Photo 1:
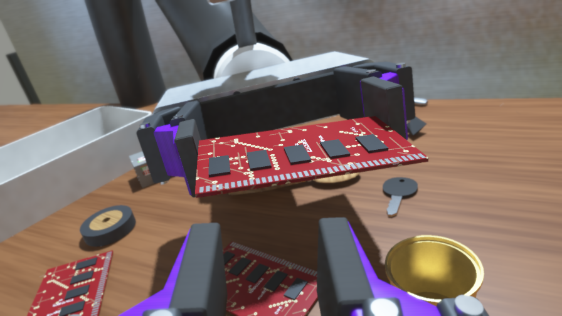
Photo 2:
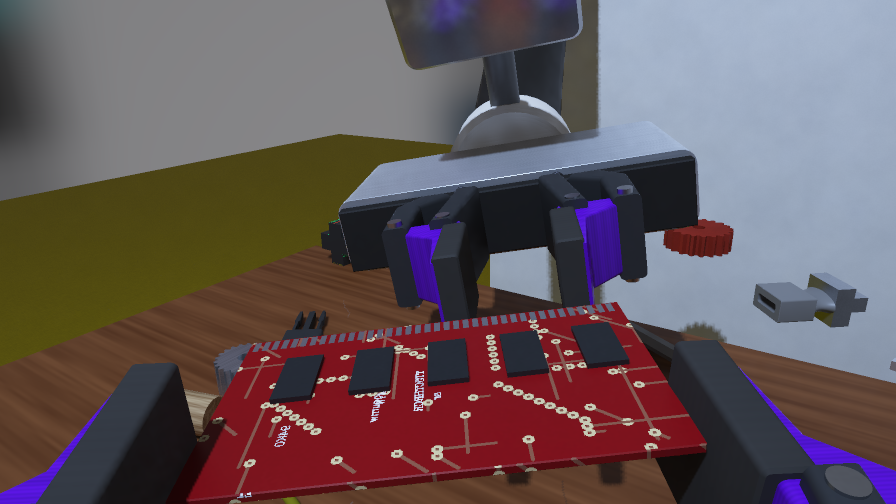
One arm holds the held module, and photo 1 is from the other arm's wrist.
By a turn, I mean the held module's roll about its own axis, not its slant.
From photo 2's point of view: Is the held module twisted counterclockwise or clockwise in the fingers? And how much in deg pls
Counterclockwise, 6°
